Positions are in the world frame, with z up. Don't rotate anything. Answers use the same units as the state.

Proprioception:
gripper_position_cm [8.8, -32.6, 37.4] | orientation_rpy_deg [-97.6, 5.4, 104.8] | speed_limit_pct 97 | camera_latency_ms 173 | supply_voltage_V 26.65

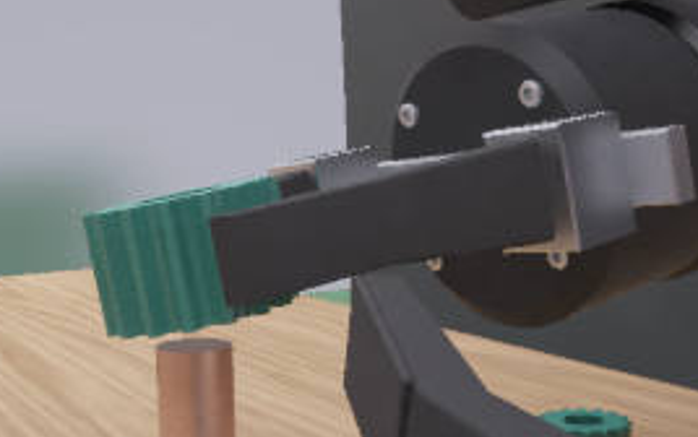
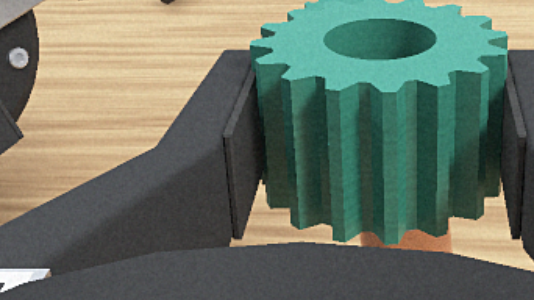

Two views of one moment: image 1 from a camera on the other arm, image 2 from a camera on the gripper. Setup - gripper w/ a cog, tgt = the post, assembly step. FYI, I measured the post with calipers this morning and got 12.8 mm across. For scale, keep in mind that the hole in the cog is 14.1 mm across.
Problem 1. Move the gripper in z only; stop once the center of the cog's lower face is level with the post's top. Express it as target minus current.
[0.0, 0.0, -0.5]
